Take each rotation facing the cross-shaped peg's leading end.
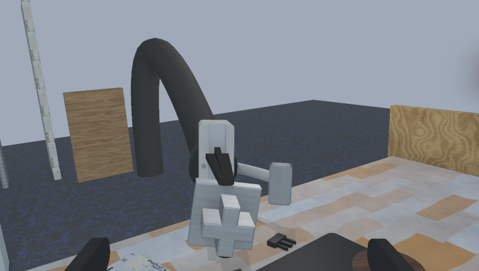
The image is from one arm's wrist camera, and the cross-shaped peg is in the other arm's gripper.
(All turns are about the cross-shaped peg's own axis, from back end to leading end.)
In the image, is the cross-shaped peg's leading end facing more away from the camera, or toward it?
toward
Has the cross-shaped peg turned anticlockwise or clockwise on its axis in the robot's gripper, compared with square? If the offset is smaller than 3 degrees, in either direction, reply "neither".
clockwise
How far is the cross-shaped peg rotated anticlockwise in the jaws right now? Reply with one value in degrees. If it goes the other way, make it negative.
-8
